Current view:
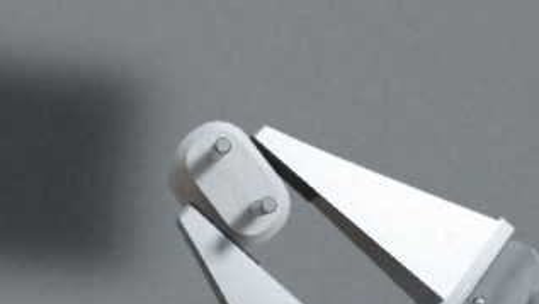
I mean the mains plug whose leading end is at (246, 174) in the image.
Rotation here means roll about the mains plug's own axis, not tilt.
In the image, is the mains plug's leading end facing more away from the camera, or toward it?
Toward

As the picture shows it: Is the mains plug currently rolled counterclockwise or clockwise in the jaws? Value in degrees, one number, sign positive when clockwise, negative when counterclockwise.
9
